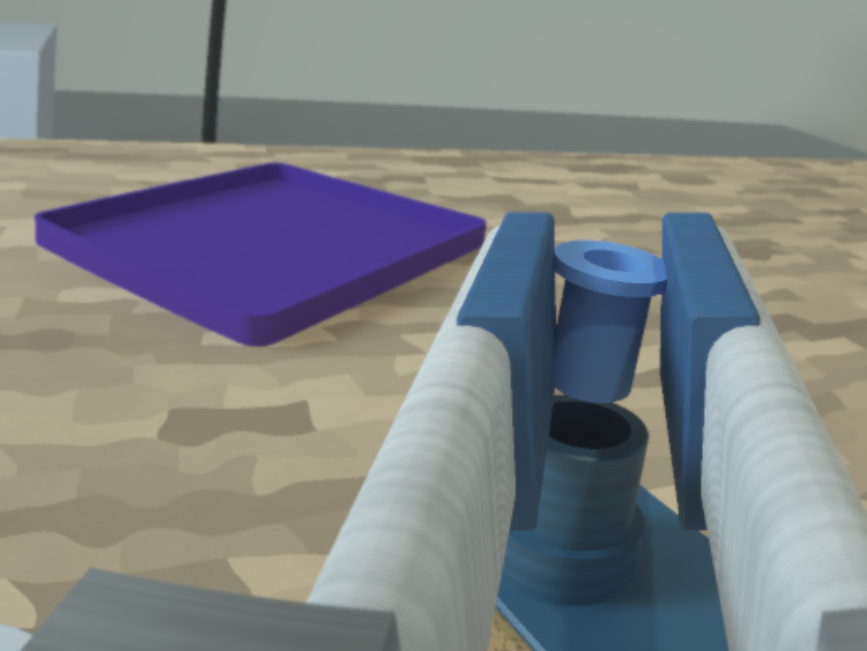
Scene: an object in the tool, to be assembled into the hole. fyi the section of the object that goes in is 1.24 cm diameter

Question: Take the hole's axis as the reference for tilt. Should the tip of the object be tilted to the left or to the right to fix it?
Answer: The tip should be tilted to the right.
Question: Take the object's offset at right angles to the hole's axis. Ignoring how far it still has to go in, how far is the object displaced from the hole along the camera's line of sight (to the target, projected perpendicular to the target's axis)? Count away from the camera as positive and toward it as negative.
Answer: +1 mm
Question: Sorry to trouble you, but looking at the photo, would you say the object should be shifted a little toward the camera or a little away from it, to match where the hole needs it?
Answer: toward
